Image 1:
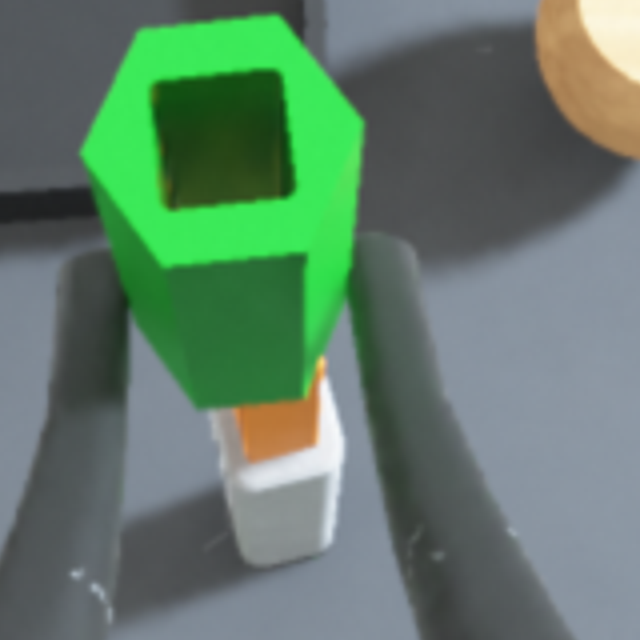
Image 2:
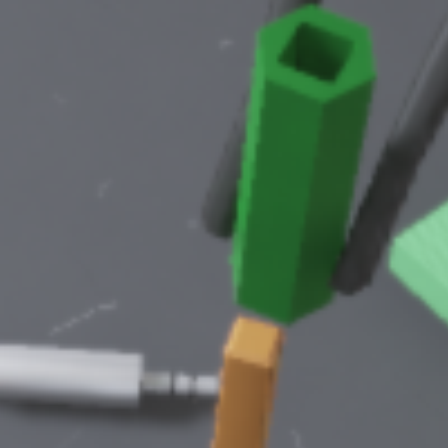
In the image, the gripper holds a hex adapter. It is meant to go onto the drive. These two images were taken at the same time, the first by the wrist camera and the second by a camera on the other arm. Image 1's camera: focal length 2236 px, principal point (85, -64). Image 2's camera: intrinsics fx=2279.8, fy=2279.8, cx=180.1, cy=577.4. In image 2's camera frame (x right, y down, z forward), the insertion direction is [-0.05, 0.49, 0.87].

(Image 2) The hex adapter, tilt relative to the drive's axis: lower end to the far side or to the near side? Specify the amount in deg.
0 deg

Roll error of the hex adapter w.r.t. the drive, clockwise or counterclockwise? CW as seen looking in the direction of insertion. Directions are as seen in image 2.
clockwise

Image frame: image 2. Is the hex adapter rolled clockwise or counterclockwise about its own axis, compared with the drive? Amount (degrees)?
clockwise, 8 deg

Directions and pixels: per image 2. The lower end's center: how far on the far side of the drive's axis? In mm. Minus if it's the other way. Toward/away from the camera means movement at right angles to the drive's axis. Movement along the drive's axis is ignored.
0
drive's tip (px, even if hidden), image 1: (270, 332)
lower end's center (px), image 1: (240, 315)
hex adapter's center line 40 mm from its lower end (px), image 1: (222, 142)
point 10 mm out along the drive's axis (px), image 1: (268, 302)
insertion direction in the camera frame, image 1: [0.09, 0.37, 0.93]
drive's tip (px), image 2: (255, 338)
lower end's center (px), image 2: (281, 281)
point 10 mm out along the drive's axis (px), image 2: (262, 290)
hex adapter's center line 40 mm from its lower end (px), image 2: (316, 56)
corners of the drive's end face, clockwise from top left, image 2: (241, 316), (281, 327), (269, 360), (229, 348)
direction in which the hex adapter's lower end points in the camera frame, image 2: [-0.05, 0.49, 0.87]
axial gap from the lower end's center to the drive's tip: 12 mm
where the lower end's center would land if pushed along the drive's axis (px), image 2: (273, 337)
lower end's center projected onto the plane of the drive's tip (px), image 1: (244, 350)
